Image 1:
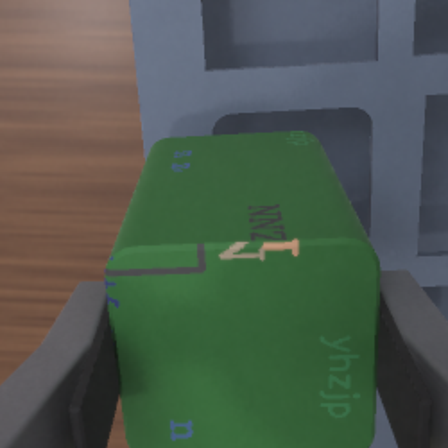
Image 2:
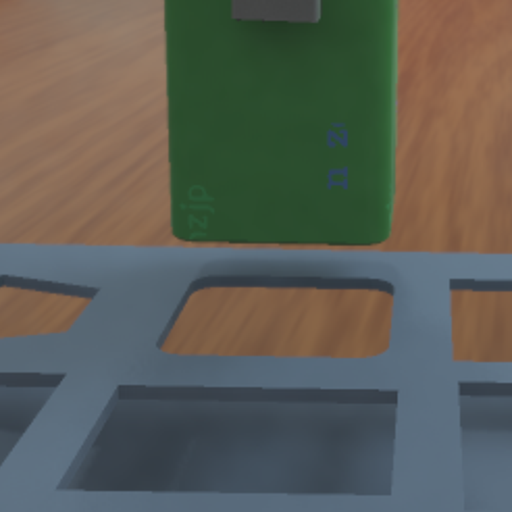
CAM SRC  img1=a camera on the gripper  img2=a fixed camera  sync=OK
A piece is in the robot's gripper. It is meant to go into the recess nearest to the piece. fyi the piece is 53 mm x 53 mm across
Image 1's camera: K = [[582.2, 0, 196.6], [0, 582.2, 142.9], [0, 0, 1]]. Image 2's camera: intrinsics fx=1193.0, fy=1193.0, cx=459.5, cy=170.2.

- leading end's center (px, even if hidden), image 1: (237, 213)
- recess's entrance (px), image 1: (292, 185)
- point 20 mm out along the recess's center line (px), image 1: (300, 209)
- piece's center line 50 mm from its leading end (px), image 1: (242, 304)
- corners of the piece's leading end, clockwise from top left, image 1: (149, 140), (318, 131), (319, 281), (163, 286)
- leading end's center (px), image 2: (290, 213)
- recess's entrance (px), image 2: (283, 313)
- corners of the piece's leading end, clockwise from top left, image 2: (209, 185), (392, 189), (385, 246), (170, 241)
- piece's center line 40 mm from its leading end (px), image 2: (289, 60)
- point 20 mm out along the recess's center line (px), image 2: (282, 235)
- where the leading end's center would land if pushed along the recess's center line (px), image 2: (291, 285)
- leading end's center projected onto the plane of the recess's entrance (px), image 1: (236, 189)
